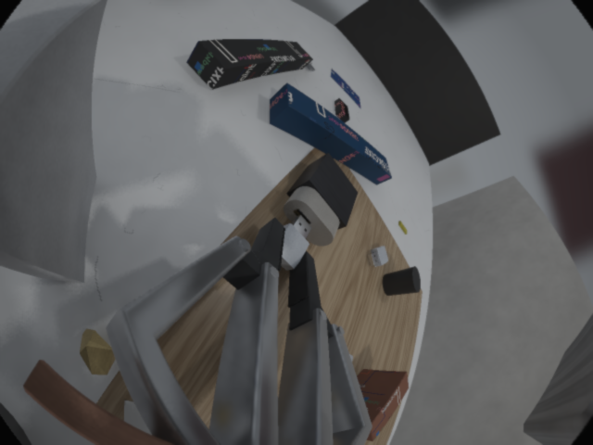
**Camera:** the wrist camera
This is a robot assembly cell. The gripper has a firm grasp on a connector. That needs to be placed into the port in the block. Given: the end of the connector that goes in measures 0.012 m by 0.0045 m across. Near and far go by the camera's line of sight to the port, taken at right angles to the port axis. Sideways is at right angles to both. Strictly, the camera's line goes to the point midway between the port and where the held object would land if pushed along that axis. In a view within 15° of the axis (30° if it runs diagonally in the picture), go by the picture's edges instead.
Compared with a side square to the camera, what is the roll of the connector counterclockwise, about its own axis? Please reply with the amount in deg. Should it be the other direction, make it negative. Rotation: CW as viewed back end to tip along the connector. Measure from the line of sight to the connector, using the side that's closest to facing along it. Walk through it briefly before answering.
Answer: Across its tip, its midline runs from x=298, y=215 to x=309, y=228
Square to the camera, that would run from x=296, y=217 to x=312, y=226
So it's rolled about 26° clockwise
Answer: -26
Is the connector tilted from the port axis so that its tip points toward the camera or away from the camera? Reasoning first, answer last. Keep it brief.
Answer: If it were straight, the connector would be seen about 48° from end-on
It's seen about 51° from end-on
Its back end leans 51 - 48 = 3° away from the camera, so its tip points toward the camera
Answer: Toward
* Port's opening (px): x=301, y=217
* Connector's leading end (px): x=304, y=222
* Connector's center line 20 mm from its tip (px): x=290, y=244
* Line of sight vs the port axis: 47 degrees
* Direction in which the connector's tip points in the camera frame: [0.43, -0.66, 0.62]
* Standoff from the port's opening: 1.6 mm
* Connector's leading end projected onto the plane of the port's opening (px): x=305, y=220
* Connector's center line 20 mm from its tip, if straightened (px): x=291, y=243
